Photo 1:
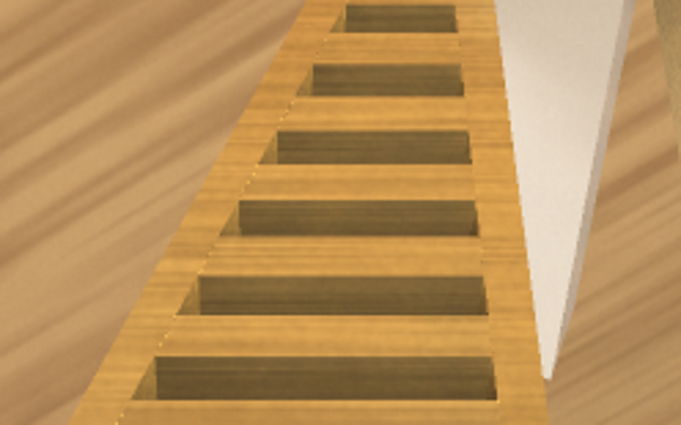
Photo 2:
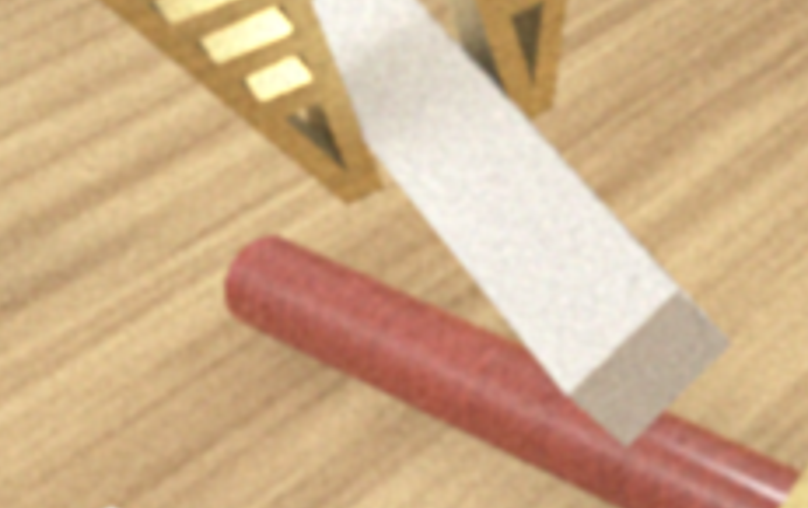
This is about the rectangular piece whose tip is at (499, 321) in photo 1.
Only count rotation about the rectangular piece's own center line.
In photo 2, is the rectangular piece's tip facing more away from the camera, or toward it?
Toward
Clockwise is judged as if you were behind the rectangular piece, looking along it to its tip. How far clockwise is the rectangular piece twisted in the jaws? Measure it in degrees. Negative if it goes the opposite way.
22
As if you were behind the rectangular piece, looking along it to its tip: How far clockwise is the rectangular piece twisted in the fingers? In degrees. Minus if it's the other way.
22
